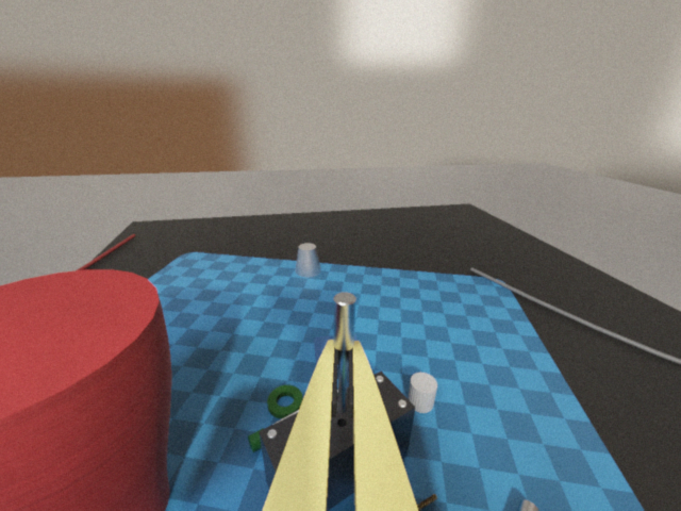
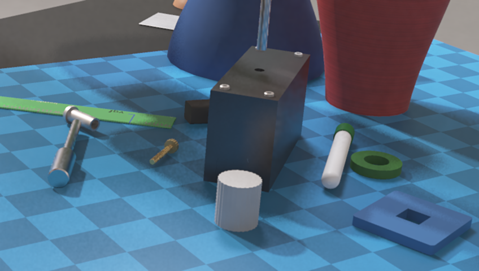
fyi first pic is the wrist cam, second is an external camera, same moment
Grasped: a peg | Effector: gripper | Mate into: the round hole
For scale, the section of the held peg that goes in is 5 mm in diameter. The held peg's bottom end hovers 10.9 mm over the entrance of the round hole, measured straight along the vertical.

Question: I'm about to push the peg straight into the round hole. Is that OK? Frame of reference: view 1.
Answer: Yes. It's lined up and straight, so push it straight in.
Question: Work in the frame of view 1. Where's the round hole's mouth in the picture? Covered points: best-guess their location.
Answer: [341, 422]
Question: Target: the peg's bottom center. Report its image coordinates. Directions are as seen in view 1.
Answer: [342, 409]
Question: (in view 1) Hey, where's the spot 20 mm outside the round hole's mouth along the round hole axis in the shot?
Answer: [342, 397]
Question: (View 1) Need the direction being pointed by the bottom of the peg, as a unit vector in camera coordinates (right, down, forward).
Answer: [-0.02, 0.90, 0.44]
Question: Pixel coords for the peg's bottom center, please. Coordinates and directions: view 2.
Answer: [261, 49]
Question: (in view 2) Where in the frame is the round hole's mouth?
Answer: [259, 69]
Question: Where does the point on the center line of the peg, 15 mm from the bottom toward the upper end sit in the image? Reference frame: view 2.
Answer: [264, 19]
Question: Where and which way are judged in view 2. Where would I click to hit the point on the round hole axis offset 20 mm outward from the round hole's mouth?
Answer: [263, 31]
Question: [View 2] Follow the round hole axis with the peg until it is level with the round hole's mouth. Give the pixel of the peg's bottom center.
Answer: [259, 70]
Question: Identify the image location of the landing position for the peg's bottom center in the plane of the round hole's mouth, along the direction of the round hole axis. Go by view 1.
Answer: [341, 422]
